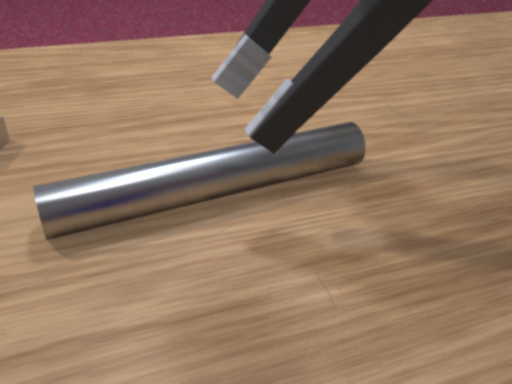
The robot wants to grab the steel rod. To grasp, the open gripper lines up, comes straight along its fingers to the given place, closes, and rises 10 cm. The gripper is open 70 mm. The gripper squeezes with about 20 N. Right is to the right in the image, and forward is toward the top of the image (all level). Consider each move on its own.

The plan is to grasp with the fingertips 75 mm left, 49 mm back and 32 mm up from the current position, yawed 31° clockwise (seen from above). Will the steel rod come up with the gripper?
No.

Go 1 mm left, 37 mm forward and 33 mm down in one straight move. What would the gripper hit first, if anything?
The steel rod
